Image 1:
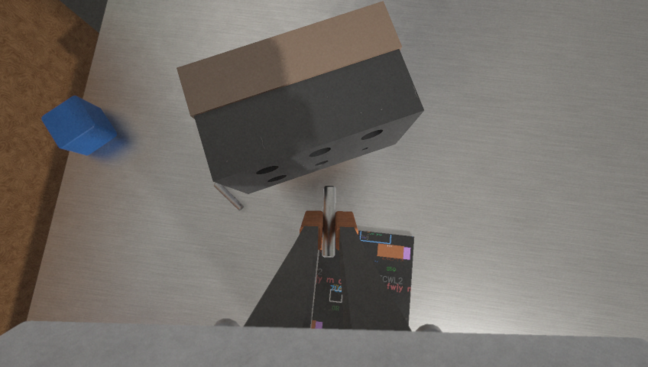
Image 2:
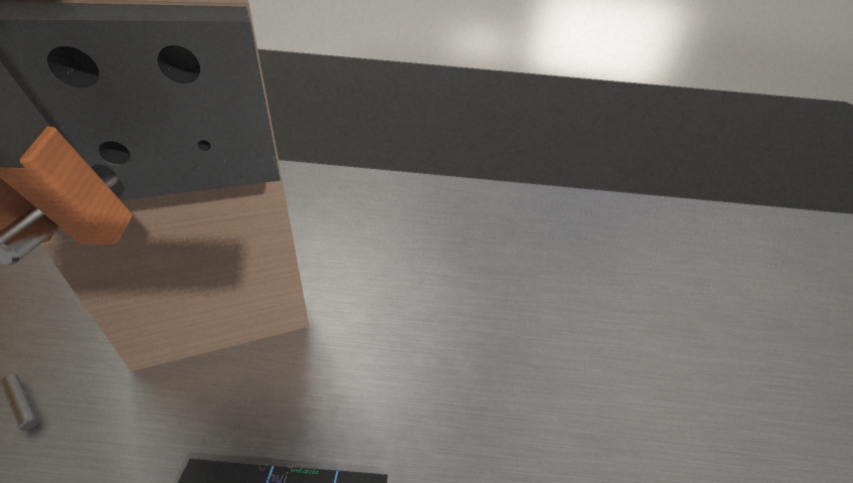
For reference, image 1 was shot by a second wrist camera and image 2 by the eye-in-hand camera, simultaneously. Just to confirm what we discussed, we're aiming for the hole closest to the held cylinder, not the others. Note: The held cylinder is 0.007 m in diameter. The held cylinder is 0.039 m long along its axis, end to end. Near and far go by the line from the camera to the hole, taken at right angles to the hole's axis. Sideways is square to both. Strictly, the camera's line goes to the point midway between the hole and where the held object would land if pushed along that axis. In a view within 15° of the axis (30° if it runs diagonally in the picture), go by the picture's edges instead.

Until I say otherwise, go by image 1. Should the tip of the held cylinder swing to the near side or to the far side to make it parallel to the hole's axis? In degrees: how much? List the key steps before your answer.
If it were straight, the held cylinder would be seen about 83° from end-on
It's seen about 82° from end-on
Its back end leans 83 - 82 = 1° to the near side, so its tip points to the far side
Final answer: 1 degree to the near side
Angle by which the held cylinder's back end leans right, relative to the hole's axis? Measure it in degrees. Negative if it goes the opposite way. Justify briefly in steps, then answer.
Tip at (329, 186)
30 mm back along its center line: (328, 240)
If it were straight, that would be at (347, 237)
The difference has a component of 18.6 px left
At about 1.81 px/mm, that's 18.6 / 1.81 = 10.3 mm
Its back end leans asin(10.3 / 30) = 20° that way, so its tip points right
Final answer: -20
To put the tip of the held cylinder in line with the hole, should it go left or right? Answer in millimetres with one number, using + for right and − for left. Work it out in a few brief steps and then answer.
Tip at (329, 186), hole at (321, 163)
Gap along the axis ≈ 13.8 mm
Pushed straight in, it lands at (321, 163)
Its miss has a component of 0.4 px right
Scale that way ≈ 1.75 px/mm
Offset = 0.4 / 1.75 = 0.2 mm
Final answer: -0.2
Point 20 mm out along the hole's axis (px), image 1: (332, 196)
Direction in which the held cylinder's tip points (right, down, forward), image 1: [0.02, -0.99, 0.14]
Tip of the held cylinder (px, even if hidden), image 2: (106, 173)
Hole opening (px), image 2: (114, 153)
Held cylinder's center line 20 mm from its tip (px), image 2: (58, 209)
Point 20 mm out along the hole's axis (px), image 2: (99, 182)
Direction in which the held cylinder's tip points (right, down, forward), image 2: [-0.04, -0.61, 0.79]
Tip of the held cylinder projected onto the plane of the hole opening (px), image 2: (115, 154)
